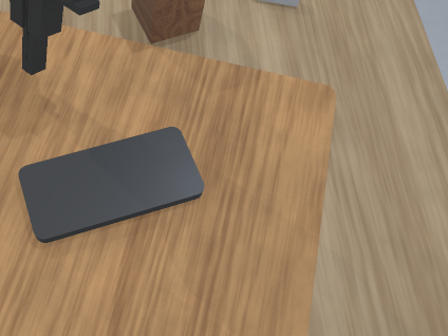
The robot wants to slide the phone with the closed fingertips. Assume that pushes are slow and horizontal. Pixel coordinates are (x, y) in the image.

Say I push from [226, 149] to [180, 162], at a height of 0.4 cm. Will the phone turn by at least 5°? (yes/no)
no
